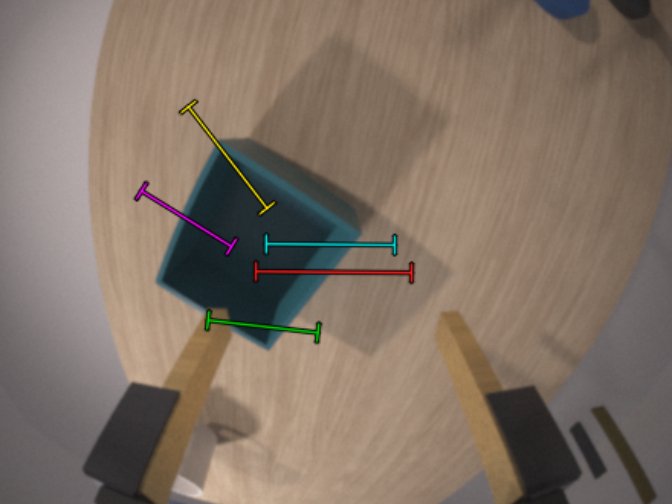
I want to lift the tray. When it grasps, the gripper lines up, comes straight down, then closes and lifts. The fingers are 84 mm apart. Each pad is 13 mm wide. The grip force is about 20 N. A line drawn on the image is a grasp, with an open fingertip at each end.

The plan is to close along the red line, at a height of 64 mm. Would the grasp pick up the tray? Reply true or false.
false
